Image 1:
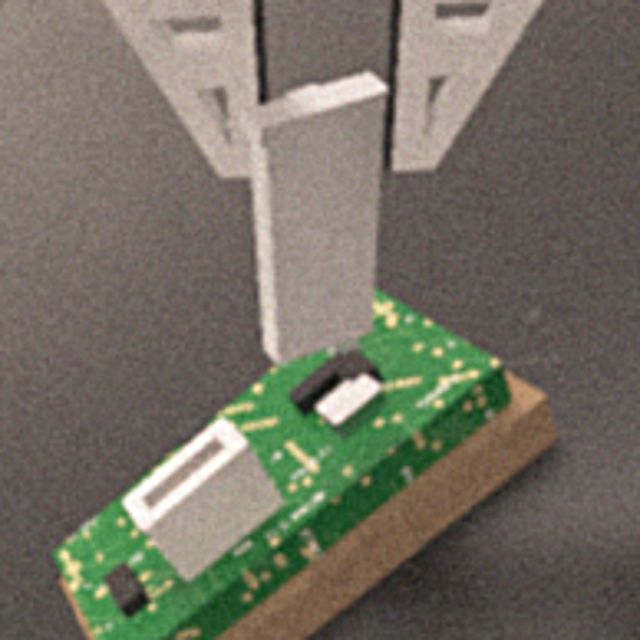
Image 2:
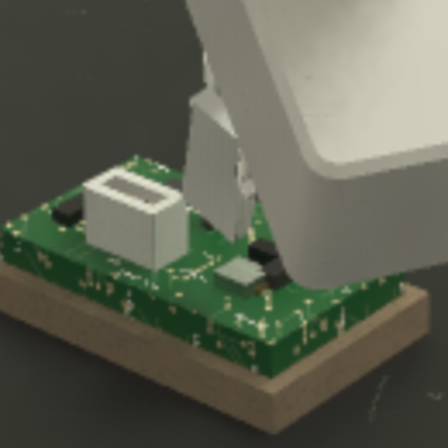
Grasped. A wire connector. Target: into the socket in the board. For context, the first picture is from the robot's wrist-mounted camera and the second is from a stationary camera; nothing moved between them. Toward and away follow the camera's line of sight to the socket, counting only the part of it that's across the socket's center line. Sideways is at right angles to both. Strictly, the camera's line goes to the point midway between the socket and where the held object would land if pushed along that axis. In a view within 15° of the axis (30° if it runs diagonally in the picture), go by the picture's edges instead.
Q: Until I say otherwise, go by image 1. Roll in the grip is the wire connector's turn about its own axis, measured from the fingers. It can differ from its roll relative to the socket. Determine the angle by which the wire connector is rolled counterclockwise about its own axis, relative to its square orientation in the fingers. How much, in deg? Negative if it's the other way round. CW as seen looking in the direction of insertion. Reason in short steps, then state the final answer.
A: Across its bottom, its midline runs from [271, 358] to [364, 325]
Square in the fingers, that would run from [266, 343] to [371, 340]
So it's rolled about 28° counterclockwise
Answer: 28
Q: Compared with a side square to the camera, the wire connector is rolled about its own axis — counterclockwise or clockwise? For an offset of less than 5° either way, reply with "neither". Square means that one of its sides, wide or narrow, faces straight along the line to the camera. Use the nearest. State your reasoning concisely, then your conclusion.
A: Across its bottom, its midline runs from [271, 358] to [364, 325]
Square to the camera, that would run from [266, 344] to [370, 339]
So it's rolled about 27° counterclockwise
Answer: counterclockwise
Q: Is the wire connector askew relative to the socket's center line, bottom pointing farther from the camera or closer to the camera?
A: farther
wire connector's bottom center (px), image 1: [318, 341]
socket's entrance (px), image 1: [182, 473]
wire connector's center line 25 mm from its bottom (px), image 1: [316, 145]
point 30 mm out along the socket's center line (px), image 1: [54, 305]
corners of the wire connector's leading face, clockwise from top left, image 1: [264, 350], [356, 317], [371, 333], [278, 367]
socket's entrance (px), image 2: [134, 190]
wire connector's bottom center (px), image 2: [215, 215]
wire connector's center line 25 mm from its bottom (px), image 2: [227, 133]
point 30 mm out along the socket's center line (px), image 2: [128, 56]
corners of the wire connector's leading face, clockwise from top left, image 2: [180, 199], [197, 186], [249, 232], [233, 244]
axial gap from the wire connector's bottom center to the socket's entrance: 4.7 mm
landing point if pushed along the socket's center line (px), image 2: [215, 236]
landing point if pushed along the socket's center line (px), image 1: [331, 368]
